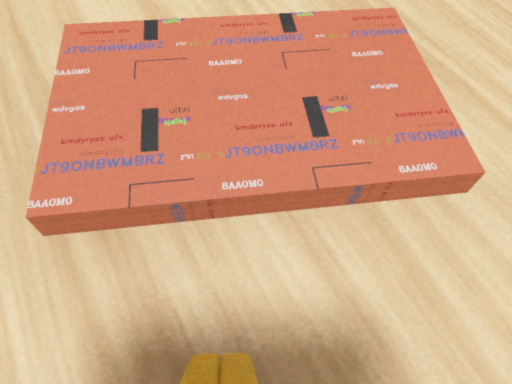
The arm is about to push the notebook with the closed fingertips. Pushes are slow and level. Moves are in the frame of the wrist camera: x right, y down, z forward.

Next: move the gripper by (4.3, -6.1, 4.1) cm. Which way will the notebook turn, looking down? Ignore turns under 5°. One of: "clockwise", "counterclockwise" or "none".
counterclockwise
